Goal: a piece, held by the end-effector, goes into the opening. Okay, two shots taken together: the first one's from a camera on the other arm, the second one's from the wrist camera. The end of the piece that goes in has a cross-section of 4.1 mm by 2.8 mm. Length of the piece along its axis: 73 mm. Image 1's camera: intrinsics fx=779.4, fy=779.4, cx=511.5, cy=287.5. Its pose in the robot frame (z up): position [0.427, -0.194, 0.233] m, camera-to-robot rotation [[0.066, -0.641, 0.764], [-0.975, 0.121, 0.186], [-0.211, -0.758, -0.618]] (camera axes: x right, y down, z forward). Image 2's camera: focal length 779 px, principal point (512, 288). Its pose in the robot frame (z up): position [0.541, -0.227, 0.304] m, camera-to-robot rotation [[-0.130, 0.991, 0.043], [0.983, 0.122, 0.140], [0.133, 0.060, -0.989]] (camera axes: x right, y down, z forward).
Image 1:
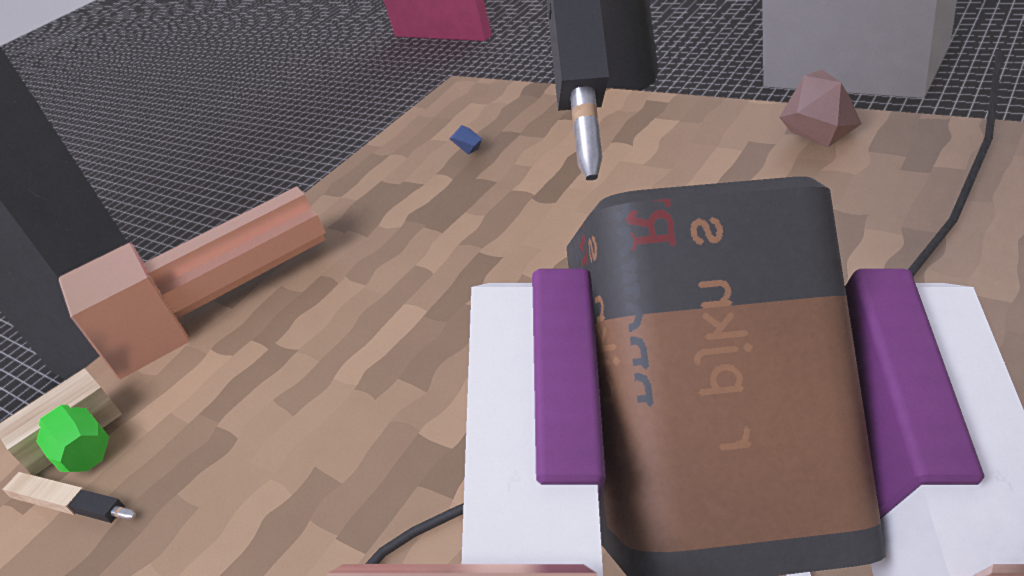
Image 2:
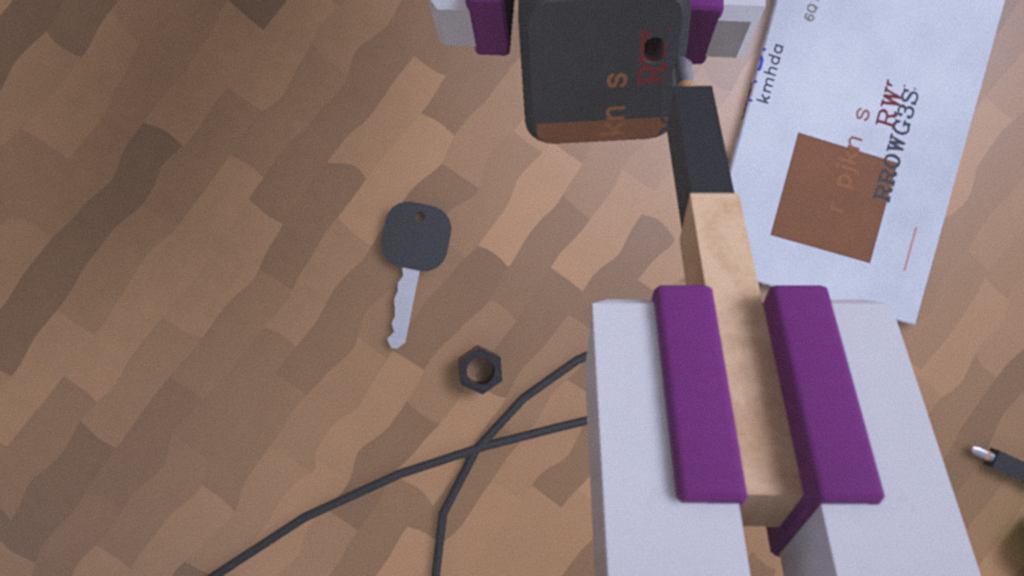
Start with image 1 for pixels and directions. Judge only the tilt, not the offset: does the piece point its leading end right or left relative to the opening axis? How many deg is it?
0°
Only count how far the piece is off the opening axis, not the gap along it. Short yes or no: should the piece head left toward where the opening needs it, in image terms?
No
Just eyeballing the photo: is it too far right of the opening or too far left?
It's too far left.
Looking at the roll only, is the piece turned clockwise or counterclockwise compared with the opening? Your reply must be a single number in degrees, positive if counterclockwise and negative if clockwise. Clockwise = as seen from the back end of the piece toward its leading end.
-3
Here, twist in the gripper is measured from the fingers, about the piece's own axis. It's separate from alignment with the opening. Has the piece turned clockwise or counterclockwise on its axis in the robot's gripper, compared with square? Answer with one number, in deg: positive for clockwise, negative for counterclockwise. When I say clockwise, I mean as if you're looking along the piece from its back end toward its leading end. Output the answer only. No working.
0
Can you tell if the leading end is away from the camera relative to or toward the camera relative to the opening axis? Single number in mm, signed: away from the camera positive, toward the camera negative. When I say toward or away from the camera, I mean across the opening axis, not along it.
-1.0
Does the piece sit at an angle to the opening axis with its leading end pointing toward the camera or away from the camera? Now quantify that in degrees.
Toward, 5°
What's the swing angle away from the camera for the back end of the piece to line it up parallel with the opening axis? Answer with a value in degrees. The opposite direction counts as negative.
-5
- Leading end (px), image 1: (591, 177)
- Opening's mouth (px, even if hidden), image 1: (626, 209)
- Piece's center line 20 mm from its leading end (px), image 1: (574, 25)
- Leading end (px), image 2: (680, 61)
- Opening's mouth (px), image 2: (653, 50)
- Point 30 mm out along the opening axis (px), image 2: (679, 171)
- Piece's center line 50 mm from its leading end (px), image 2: (727, 328)
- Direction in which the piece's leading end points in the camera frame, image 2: [0.01, -0.81, 0.59]
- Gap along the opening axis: 4.1 mm
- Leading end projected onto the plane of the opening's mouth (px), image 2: (676, 47)
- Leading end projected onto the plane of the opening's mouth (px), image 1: (595, 211)
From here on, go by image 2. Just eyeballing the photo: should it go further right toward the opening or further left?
It should go further left.
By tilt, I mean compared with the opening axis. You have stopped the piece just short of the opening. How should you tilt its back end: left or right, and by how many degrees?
Right, 3°
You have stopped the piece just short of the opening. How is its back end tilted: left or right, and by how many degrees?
Left, 3°
